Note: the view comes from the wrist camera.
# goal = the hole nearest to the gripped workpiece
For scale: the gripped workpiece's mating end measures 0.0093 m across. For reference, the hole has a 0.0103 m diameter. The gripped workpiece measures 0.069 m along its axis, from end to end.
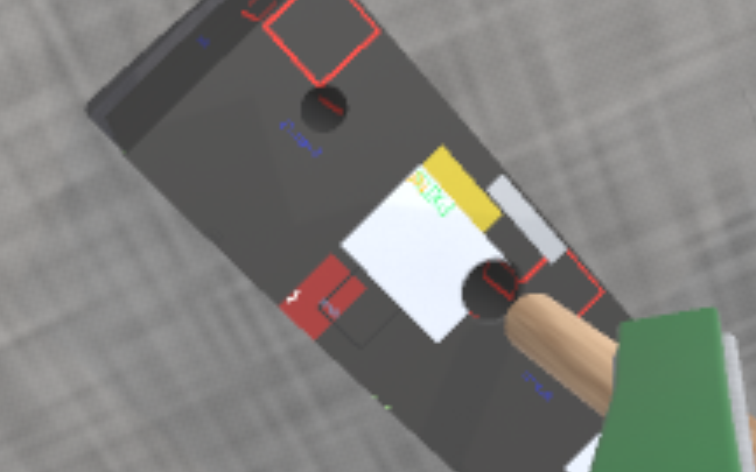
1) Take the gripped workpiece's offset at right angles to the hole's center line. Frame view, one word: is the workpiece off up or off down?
down
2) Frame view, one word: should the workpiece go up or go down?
up
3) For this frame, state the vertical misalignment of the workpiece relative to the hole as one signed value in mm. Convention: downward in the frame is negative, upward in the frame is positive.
-2 mm
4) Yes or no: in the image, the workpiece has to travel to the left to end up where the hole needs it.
Yes
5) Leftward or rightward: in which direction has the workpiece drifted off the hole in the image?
Rightward
